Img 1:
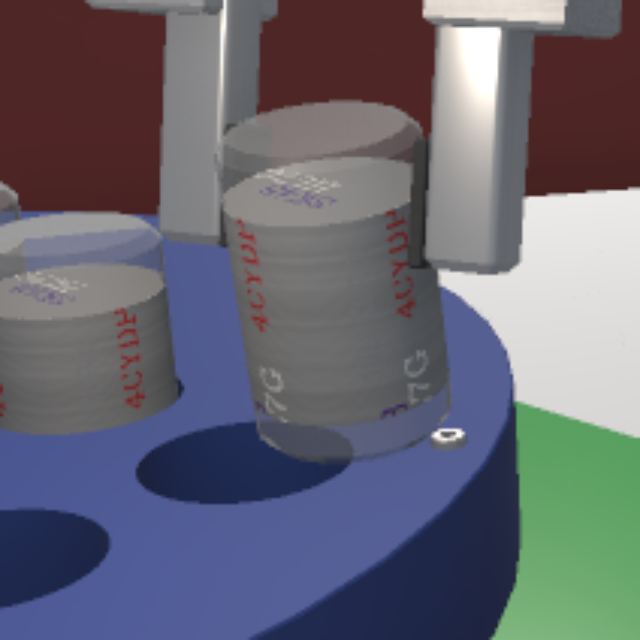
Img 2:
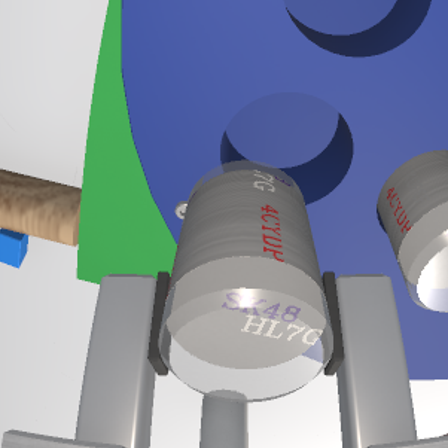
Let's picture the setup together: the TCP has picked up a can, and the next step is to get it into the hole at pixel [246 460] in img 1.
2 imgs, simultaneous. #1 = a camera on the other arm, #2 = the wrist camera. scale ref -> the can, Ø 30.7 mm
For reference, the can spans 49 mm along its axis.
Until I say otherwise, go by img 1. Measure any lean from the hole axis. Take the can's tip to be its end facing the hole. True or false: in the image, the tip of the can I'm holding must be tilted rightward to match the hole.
False
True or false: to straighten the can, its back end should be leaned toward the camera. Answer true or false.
false
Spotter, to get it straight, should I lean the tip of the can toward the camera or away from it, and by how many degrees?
Toward the camera, 5°
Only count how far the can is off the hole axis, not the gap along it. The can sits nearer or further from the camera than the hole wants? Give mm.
Further, 7.4 mm.
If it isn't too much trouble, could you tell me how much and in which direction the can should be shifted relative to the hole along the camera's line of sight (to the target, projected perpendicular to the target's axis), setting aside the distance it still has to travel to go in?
7.4 mm toward the camera
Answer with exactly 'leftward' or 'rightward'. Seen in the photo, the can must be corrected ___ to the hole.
leftward
